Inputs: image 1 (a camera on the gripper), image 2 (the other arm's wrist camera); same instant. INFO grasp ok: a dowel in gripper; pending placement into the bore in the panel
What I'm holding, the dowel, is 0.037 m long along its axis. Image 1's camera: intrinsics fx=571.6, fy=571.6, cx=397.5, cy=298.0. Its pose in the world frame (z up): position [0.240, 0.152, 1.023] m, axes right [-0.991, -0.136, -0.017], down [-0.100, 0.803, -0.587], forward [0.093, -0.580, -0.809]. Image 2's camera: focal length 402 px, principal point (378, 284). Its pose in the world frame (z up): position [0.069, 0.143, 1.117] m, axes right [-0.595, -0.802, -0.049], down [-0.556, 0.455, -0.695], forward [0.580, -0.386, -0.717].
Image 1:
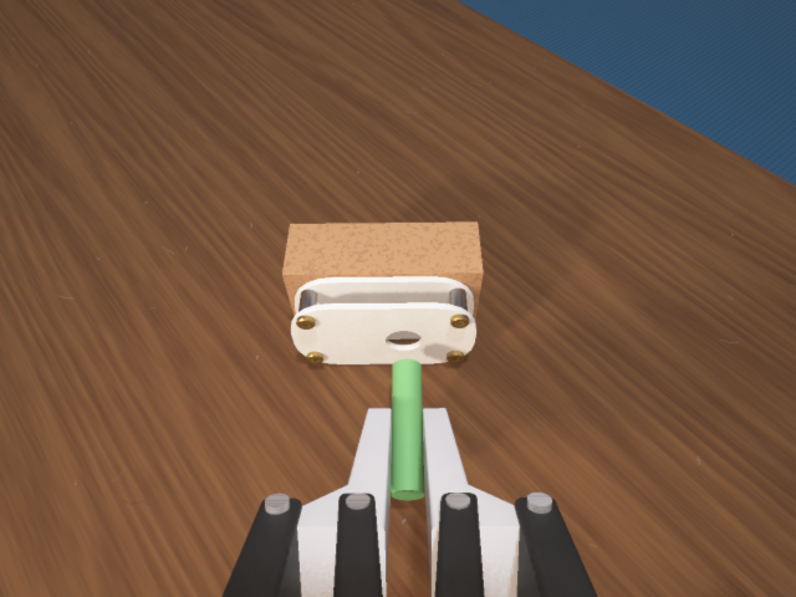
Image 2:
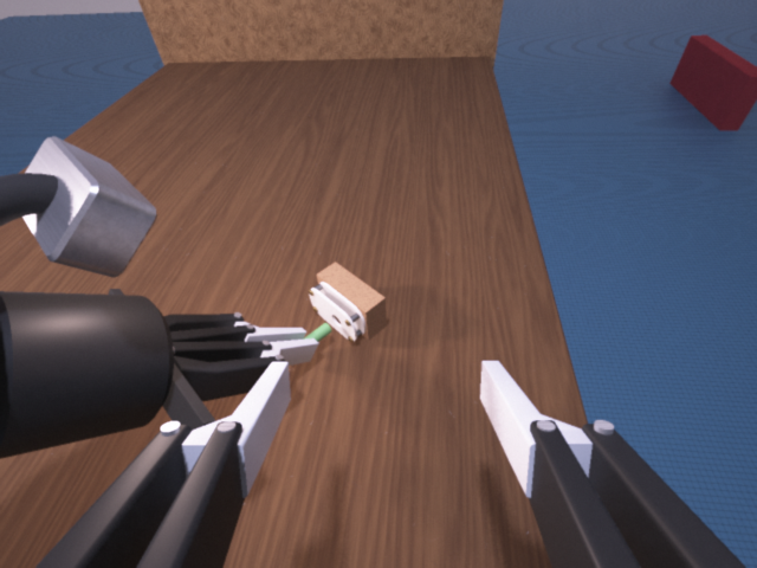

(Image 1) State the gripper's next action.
It's lined up and straight, so push it straight in.
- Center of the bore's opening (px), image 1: (403, 340)
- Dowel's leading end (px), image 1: (406, 366)
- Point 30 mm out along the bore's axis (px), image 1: (404, 434)
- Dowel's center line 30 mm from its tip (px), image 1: (407, 466)
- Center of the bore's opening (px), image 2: (336, 320)
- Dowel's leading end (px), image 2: (328, 327)
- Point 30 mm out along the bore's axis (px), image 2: (305, 343)
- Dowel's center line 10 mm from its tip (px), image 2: (318, 335)
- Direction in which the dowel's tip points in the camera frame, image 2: [0.72, -0.52, 0.46]
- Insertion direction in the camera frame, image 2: [0.72, -0.53, 0.46]
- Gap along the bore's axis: 8.9 mm
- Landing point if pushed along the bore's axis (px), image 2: (337, 320)
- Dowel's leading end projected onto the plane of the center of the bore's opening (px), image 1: (406, 340)
